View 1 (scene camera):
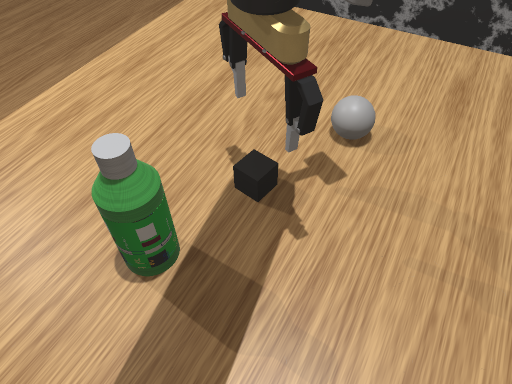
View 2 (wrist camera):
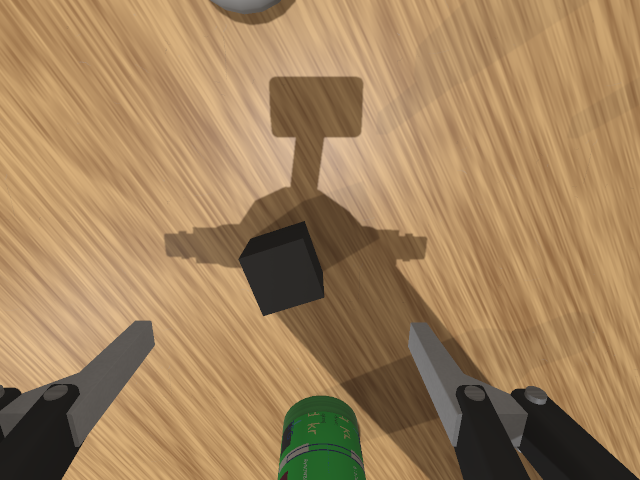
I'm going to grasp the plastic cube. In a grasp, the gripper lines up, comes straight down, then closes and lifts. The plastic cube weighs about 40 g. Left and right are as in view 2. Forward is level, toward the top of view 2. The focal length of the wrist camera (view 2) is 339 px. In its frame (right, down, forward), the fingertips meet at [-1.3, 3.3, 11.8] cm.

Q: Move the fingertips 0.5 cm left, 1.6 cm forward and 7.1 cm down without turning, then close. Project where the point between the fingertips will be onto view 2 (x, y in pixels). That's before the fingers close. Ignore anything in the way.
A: [283, 232]

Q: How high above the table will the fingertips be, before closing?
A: 2.7 cm

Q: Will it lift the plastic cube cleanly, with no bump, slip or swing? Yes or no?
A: No

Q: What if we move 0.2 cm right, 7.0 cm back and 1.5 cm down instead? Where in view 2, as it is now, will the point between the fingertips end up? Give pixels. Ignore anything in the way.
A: [294, 447]

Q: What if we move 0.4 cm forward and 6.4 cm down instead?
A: [292, 257]
